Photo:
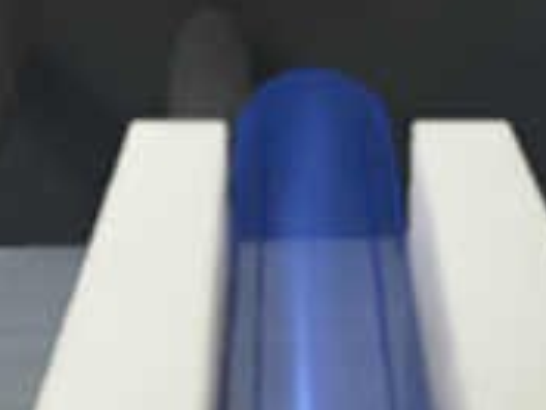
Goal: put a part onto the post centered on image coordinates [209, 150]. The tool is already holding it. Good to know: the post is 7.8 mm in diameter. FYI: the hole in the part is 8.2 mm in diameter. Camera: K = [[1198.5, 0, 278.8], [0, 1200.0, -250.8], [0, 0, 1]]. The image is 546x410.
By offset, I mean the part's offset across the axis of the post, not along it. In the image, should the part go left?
Yes
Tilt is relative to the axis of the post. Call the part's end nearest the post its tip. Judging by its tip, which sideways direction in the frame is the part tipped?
Right
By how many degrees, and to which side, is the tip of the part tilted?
3° to the right
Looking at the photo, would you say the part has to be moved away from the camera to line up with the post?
Yes
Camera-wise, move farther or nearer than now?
Farther
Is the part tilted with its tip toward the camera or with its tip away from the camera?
It's tilted 7° with its tip toward the camera.
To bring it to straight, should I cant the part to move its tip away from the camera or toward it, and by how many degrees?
Tip away from the camera, 7°
